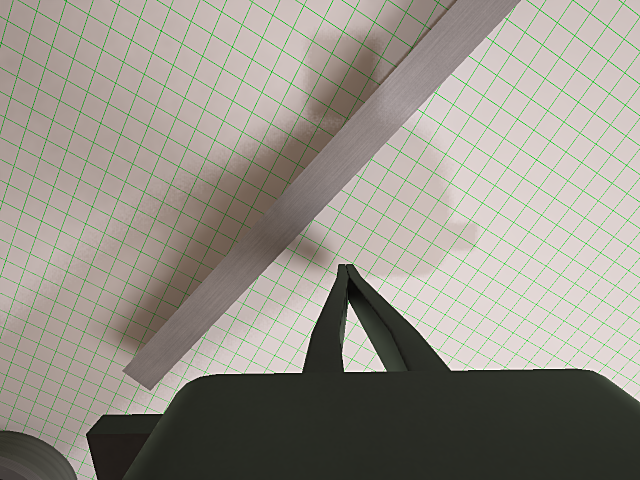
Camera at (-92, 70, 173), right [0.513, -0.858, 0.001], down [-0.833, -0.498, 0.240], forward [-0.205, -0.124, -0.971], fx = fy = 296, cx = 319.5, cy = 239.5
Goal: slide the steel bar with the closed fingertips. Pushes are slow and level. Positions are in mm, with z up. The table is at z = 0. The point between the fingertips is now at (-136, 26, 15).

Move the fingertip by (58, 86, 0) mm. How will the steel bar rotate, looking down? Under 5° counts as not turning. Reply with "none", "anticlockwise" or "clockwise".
anticlockwise

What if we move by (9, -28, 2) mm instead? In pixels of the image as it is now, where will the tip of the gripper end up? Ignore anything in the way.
(396, 289)

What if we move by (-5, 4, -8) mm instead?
(334, 275)

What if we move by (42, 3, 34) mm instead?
(399, 221)
